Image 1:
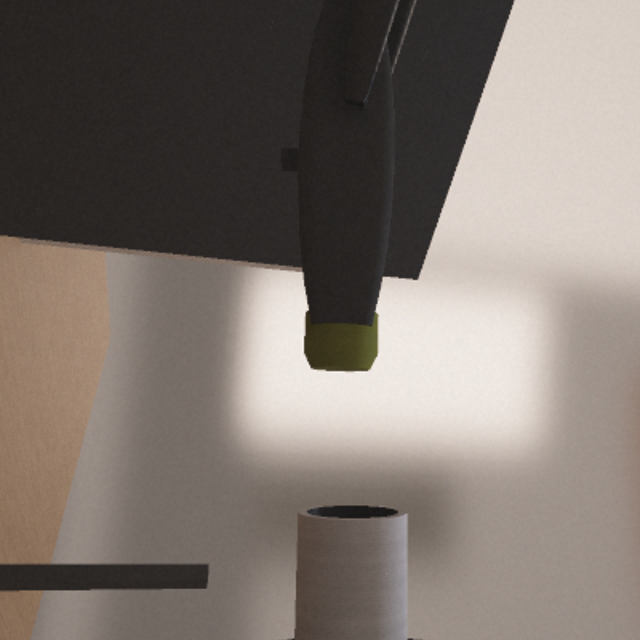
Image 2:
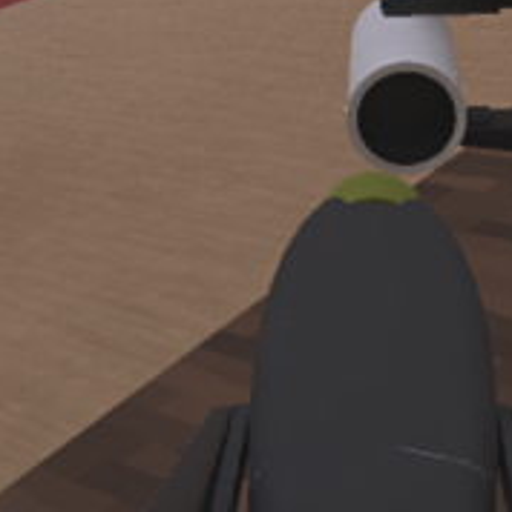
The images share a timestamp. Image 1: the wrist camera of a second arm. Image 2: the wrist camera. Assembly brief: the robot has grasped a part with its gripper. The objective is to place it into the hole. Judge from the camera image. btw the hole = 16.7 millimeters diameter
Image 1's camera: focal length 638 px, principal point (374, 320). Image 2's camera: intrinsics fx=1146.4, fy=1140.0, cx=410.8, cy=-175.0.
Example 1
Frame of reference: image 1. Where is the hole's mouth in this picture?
(352, 511)

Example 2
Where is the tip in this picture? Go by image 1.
(340, 369)

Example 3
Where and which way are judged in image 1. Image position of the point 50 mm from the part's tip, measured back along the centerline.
(347, 129)

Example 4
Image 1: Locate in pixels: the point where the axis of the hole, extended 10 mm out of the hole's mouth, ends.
(353, 455)

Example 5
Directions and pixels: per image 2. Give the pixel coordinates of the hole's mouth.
(406, 118)

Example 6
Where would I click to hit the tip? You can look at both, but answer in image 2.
(373, 210)

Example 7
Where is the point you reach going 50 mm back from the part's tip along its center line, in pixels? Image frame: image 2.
(372, 446)

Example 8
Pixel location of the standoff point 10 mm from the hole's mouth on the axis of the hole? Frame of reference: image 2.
(408, 144)

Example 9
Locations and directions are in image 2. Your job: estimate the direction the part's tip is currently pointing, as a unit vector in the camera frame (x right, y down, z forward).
[-0.03, -0.14, 0.99]

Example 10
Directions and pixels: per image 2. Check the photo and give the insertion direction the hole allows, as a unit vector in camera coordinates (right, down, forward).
[-0.03, -0.15, 0.99]

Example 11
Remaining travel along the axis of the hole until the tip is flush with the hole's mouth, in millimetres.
26 mm

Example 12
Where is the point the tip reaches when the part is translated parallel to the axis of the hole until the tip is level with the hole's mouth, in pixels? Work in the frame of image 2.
(373, 133)

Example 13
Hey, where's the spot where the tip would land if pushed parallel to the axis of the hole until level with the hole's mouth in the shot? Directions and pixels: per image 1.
(337, 507)

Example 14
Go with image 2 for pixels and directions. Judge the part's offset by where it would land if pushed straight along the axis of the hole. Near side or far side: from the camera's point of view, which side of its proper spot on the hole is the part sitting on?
Far side

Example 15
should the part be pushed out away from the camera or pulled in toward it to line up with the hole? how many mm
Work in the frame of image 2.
pulled in toward the camera, 2 mm

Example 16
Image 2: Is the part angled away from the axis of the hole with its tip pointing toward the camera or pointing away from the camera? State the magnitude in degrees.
Away, 1 degree
